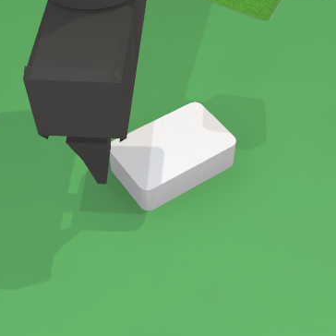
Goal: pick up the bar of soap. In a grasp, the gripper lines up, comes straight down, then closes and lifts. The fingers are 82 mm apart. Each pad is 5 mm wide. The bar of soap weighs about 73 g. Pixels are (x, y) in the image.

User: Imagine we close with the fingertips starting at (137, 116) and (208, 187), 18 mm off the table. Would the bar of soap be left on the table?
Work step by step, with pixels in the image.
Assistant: Way in: clear.
The fingers overlap it by 5 mm from their tips.
Width at the pads: 50 mm
Once gripped, the pads press on it head-on.
Weight: about 73 g
Center of mass: (172, 154), 2 mm horizontally from the middle of where it's gripped
The pads can hold that.
Answer: No.
